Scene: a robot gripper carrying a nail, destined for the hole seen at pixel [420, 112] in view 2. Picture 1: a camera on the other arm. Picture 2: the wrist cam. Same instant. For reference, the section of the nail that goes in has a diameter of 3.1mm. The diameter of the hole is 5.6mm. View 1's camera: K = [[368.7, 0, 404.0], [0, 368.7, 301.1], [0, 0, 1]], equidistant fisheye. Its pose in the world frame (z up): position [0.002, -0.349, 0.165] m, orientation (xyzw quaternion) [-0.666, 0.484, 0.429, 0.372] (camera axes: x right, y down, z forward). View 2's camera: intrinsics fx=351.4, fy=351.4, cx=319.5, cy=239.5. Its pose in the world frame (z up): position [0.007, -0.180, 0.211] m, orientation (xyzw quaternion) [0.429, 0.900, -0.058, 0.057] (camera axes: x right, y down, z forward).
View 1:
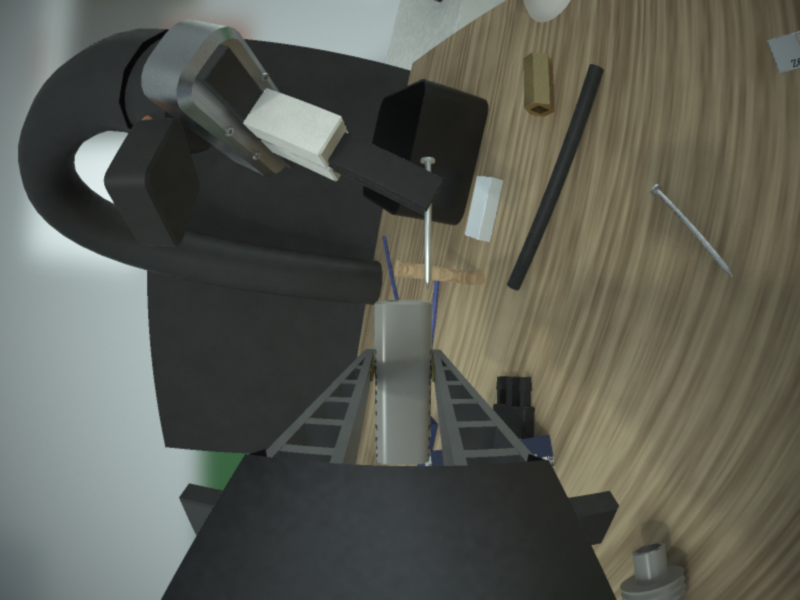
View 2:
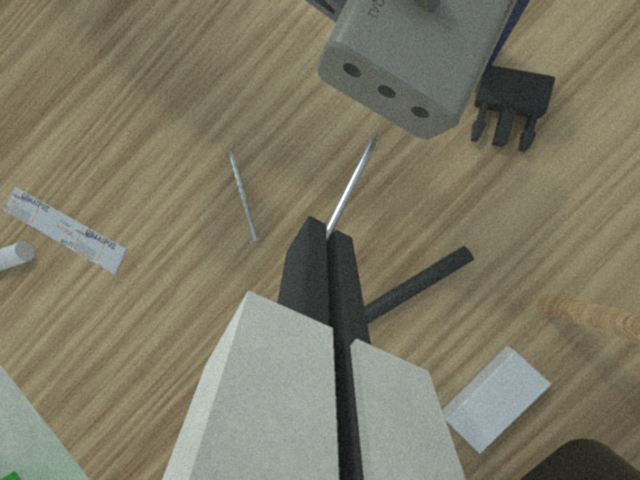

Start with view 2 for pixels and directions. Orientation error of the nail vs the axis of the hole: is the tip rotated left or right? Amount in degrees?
0°
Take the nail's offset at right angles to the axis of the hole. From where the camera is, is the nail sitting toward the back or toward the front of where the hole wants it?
back
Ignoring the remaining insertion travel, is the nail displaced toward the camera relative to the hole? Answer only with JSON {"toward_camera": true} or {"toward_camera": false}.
{"toward_camera": false}
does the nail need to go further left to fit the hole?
no
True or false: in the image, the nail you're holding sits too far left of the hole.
True
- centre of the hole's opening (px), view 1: [393, 300]
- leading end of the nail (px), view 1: [427, 289]
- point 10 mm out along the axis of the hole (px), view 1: [393, 278]
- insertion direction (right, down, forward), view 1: [0.00, 1.00, 0.02]
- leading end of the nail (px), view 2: [377, 132]
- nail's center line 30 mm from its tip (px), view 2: [336, 215]
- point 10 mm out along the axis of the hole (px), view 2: [405, 143]
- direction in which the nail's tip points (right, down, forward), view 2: [0.44, -0.89, 0.07]
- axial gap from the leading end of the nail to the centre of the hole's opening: 5 mm
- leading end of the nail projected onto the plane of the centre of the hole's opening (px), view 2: [384, 119]
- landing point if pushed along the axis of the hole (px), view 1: [427, 300]
